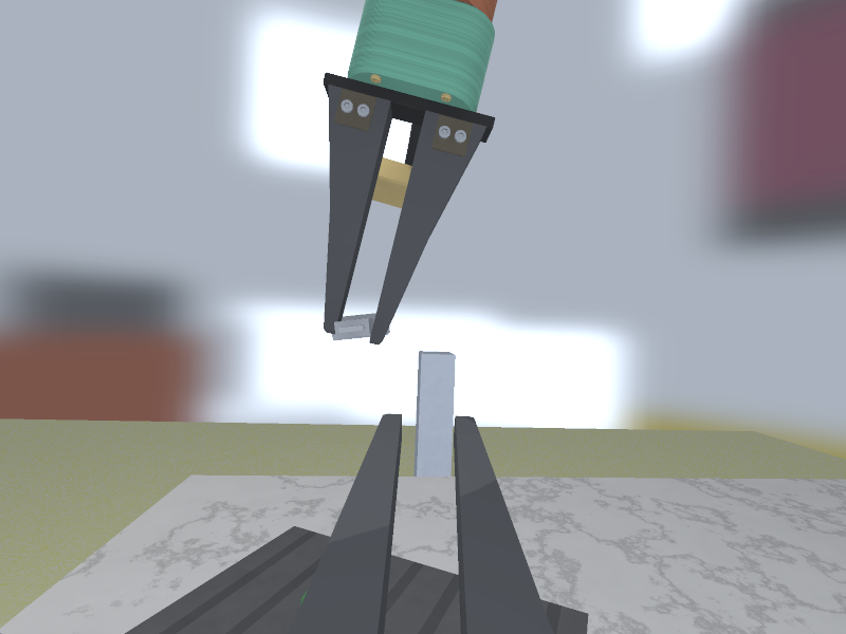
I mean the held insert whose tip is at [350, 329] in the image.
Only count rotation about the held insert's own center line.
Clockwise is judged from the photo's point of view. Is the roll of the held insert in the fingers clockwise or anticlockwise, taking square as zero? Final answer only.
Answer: Anticlockwise

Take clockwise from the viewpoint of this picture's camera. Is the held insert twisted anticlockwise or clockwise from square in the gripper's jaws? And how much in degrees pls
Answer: 20° anticlockwise

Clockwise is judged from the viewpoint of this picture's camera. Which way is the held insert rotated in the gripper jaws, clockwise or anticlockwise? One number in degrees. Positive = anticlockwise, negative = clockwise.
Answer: 20
